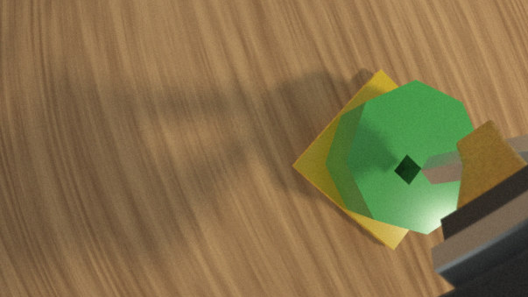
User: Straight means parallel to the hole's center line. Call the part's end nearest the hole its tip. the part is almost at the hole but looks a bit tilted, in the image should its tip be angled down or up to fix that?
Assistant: its tip should be angled up.

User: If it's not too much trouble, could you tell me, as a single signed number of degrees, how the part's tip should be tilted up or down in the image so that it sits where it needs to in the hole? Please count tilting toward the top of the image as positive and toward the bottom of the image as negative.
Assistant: +7.2°

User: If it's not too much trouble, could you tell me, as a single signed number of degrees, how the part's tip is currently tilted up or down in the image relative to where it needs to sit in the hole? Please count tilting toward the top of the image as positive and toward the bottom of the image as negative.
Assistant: -7.2°

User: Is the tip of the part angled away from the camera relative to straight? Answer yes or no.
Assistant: no

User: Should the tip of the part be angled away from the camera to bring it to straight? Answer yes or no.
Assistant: yes

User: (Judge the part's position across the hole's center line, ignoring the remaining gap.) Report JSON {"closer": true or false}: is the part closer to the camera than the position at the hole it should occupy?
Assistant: {"closer": false}
